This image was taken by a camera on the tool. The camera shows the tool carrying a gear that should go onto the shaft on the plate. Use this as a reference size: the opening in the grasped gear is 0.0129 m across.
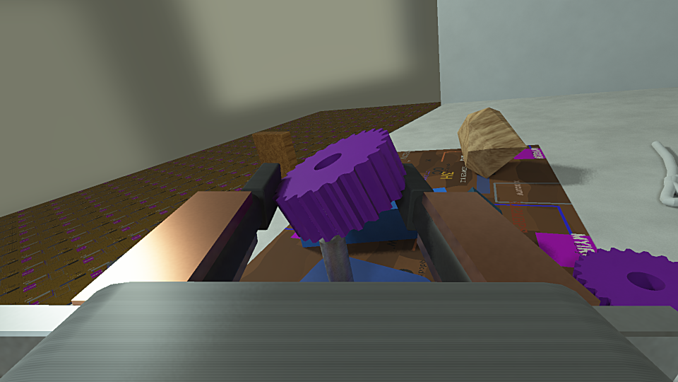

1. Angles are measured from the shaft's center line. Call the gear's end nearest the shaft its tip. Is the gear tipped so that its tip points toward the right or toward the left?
Its tip points toward the right.
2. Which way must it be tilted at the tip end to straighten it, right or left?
left
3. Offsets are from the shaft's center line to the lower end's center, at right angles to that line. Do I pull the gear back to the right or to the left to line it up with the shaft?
left
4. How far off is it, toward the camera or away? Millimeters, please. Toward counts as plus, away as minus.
+4 mm
